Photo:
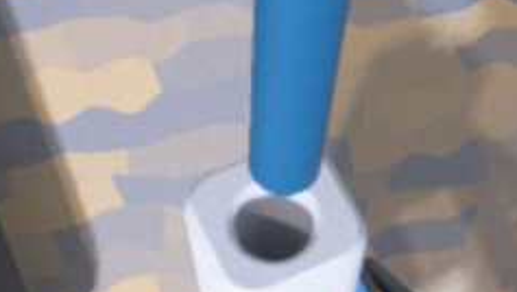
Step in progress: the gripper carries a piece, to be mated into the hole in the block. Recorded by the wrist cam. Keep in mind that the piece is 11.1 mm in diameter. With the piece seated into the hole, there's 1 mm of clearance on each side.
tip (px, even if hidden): x=284, y=165
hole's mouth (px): x=273, y=221
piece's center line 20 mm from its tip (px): x=292, y=88
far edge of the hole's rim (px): x=273, y=185
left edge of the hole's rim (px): x=233, y=221
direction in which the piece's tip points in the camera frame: [-0.04, 0.36, 0.93]
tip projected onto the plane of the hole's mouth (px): x=283, y=199
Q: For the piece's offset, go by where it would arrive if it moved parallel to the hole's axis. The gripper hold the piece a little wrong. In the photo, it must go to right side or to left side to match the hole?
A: Left side
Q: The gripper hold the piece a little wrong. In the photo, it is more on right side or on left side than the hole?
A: Right side
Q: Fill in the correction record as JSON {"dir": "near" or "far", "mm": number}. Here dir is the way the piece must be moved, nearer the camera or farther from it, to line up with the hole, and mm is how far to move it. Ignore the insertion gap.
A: {"dir": "near", "mm": 4.0}
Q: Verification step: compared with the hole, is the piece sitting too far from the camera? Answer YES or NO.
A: YES
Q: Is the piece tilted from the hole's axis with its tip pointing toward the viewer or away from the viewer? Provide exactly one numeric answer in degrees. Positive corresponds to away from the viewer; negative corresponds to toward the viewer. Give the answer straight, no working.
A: -1
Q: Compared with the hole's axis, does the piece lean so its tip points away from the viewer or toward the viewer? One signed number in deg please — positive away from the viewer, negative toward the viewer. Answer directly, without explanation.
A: -1
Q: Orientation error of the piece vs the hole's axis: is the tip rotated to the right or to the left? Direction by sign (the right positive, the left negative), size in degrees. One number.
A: -3
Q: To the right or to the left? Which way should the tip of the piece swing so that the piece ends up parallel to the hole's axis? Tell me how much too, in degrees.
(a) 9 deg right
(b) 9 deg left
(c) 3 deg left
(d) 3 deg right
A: d
